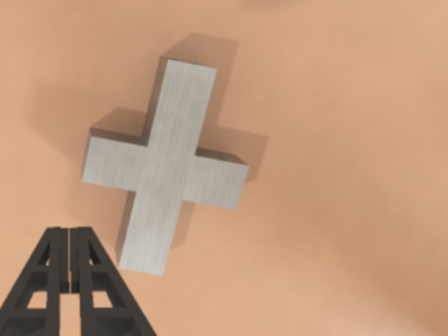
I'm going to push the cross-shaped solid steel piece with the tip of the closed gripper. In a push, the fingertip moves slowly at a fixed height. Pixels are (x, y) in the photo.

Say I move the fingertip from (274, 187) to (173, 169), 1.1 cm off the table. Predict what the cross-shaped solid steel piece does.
It slides along with almost no turn.

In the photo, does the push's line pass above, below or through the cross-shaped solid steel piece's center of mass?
Through it
